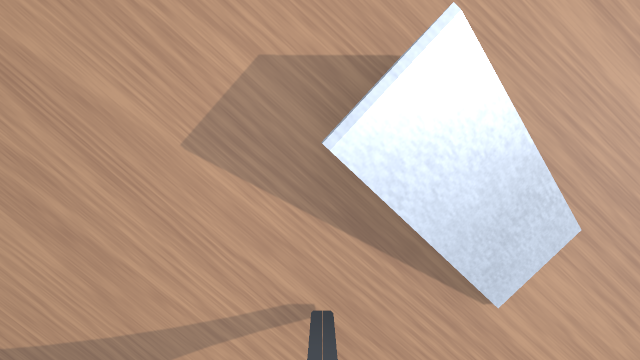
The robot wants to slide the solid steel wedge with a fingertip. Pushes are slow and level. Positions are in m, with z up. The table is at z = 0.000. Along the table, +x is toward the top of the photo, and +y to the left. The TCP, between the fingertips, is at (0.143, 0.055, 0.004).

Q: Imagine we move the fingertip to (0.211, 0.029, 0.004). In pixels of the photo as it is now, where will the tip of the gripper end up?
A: (410, 97)

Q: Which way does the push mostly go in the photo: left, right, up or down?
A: up

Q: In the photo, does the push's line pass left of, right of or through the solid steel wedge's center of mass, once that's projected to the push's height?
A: Left of it

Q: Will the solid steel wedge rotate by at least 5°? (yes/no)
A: yes
